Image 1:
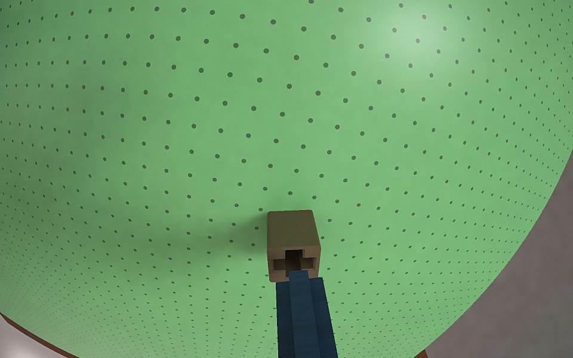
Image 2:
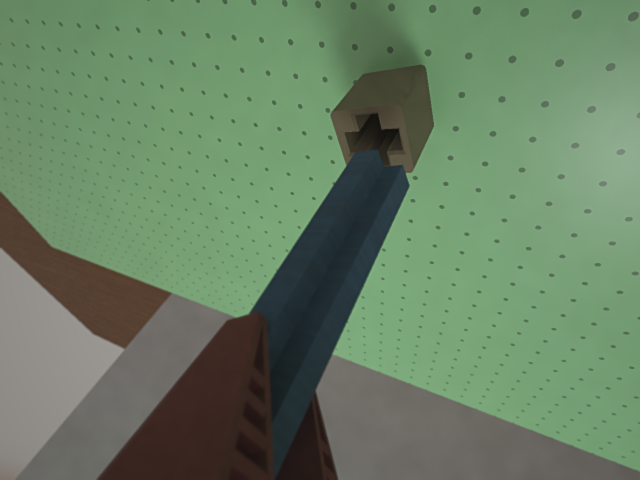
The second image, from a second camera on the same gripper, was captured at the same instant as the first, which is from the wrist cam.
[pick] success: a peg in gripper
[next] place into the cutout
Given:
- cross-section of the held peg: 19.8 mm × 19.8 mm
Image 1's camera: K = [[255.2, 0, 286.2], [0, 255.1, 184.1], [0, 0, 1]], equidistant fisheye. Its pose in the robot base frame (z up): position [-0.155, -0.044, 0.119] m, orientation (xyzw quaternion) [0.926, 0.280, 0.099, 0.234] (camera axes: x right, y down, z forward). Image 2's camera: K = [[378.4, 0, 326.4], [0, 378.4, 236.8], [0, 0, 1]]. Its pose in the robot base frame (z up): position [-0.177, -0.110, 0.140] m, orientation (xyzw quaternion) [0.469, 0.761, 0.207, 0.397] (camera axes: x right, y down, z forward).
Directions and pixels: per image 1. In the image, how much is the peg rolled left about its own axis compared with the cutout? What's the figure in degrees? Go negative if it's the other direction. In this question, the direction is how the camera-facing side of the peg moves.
+5
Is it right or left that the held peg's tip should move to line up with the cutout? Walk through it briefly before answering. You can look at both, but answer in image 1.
Tip at (299, 283), cutout at (293, 265)
Gap along the axis ≈ 18.9 mm
Pushed straight in, it lands at (296, 253)
Its miss has a component of 3.3 px right
Scale that way ≈ 2.01 px/mm
Offset = 3.3 / 2.01 = 1.6 mm
=> Left
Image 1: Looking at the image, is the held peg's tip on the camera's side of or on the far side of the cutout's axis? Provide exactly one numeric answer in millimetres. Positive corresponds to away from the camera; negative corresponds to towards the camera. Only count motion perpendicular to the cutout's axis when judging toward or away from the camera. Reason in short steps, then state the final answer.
Image 1: tip at (299, 283), cutout at (293, 265)
Image 2: tip at (377, 176), cutout at (372, 142)
Let g be the gap along the axis, d the offset away from image 1's camera, and s the offset to the right in image 1
s ≈ 1.7 mm
In image 1 it looks 8.3 mm out along the axis: 0.74 g + 0.67 d - 0.01 s = 8.3
In image 2 it looks 7.0 mm across the axis (right is positive): -0.69 d + 0.72 s = 7.0
Solving: g = 18.8 mm, d = -8.4 mm
=> -8.4
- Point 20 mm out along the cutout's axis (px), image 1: (297, 297)
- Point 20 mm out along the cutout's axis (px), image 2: (351, 176)
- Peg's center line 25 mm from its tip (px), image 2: (347, 230)
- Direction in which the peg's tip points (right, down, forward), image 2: [0.41, -0.69, 0.60]
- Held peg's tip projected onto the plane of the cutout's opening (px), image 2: (395, 143)
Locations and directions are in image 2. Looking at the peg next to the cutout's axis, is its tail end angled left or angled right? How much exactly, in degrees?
0°
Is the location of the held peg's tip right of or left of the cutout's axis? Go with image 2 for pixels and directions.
Right
